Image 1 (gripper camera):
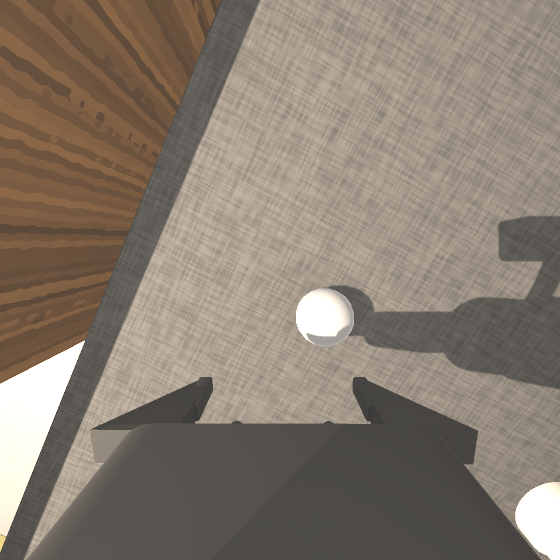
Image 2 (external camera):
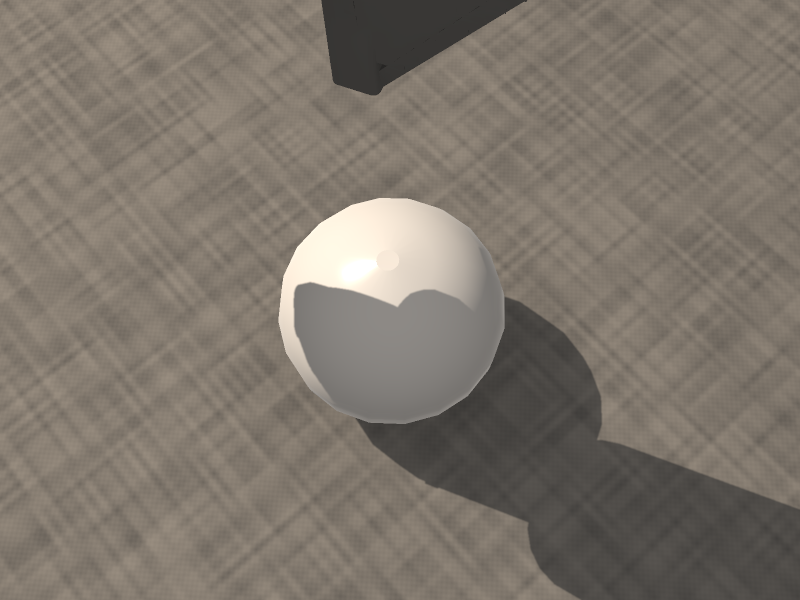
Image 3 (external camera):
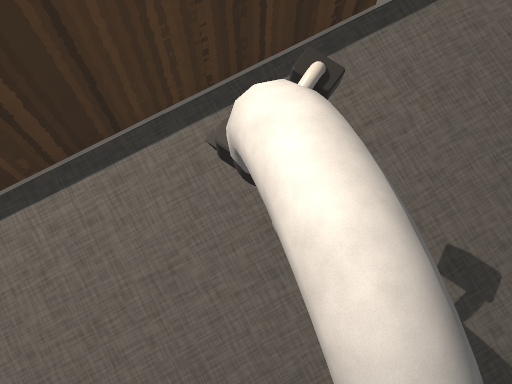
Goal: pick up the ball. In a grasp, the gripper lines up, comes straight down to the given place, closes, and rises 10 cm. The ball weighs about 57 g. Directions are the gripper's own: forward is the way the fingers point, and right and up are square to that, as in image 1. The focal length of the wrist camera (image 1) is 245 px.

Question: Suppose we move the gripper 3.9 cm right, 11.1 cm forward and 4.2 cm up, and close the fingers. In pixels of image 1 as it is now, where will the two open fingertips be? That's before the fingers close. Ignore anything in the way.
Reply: [280, 280] and [361, 280]

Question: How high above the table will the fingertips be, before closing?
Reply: 2.3 cm

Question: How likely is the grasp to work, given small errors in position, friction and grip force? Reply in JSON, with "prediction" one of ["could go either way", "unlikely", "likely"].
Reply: {"prediction": "unlikely"}

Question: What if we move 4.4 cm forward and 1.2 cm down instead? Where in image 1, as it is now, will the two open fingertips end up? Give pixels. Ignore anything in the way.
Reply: [230, 365] and [335, 365]

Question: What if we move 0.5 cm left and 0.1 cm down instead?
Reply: [203, 385] and [342, 385]

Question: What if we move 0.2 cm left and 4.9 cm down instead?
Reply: [214, 457] and [345, 458]

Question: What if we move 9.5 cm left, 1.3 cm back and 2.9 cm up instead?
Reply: [16, 346] and [173, 346]
